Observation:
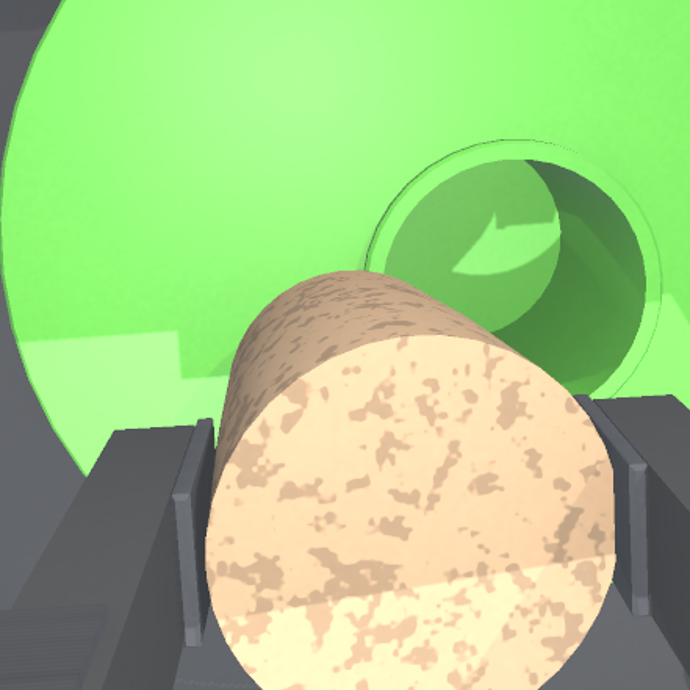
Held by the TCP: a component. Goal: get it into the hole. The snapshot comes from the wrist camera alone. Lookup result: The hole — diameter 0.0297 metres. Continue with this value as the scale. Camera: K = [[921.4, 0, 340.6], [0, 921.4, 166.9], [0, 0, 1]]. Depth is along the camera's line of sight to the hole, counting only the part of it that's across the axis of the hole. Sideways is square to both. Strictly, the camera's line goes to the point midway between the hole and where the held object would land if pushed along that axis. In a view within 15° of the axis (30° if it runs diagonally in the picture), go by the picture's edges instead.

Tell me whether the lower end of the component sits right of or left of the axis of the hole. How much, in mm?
Left, 21 mm
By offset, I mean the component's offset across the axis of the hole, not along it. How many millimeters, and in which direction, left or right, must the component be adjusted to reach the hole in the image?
21 mm, right
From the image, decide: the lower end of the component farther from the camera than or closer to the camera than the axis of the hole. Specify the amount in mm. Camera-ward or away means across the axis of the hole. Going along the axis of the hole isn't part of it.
0 mm
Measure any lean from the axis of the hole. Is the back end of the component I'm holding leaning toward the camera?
No.
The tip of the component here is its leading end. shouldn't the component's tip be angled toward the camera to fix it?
no
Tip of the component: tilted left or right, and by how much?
Left by 4.7°
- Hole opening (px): (514, 292)
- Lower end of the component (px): (350, 389)
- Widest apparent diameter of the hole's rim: 267 px
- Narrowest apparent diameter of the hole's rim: 257 px
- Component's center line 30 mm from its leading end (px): (409, 519)
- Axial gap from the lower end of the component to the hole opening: 2 mm
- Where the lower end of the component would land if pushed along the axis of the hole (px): (348, 382)
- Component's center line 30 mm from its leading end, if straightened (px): (373, 521)
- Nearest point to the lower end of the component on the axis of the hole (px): (519, 296)
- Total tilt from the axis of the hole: 5.3°
